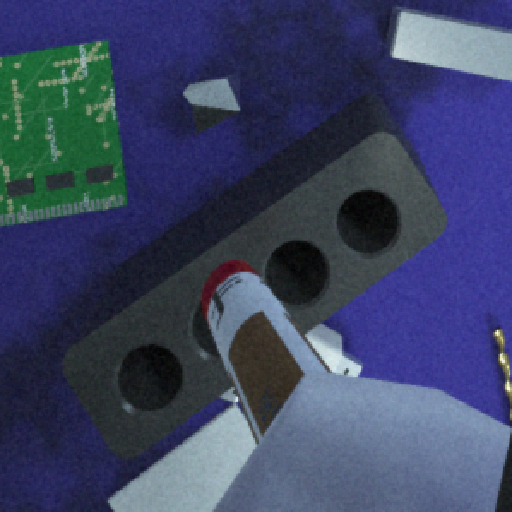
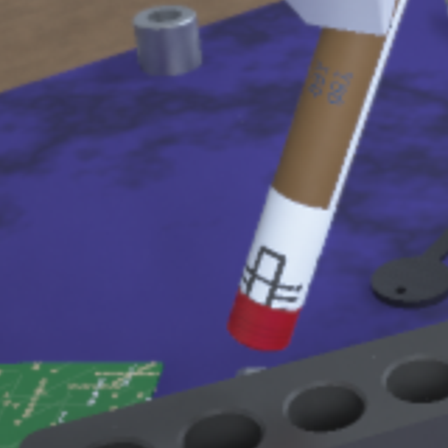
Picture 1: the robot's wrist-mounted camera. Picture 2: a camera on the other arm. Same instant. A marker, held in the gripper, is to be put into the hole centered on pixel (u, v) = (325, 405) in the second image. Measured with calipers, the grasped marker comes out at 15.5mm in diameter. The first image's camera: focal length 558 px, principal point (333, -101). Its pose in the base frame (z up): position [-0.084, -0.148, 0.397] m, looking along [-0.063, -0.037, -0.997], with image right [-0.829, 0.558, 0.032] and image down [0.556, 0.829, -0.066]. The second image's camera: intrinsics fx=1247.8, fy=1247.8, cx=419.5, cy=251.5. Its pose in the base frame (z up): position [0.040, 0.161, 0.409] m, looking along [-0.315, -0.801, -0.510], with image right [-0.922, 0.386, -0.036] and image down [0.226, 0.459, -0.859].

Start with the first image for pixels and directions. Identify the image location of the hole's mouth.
(296, 274)
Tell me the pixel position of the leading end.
(230, 292)
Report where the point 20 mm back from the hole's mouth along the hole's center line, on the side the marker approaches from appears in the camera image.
(293, 321)
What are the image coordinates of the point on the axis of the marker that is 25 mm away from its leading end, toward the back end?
(251, 329)
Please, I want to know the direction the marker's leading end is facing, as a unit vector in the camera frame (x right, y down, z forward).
[-0.35, 0.29, 0.89]
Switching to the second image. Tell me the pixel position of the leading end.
(256, 337)
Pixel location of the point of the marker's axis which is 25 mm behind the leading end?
(287, 244)
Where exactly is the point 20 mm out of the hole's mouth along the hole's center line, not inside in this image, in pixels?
(318, 336)
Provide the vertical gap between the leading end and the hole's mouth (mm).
15.0
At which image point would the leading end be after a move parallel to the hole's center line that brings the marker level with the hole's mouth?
(263, 388)
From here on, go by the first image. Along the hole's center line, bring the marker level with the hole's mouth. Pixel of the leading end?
(238, 260)
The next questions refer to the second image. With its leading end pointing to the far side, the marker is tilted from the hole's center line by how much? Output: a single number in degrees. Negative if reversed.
-7
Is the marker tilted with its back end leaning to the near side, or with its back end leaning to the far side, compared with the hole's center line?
Far side
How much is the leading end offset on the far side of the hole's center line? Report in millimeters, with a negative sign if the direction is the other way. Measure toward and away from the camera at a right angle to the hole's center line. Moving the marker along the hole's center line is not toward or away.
+9.9
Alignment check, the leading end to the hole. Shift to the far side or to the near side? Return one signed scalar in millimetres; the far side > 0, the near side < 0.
-9.9
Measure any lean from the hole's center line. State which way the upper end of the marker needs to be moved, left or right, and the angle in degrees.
Left, 23 degrees
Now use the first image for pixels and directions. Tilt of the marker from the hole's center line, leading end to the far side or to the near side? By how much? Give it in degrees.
17° to the far side
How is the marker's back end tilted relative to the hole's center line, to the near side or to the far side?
Near side
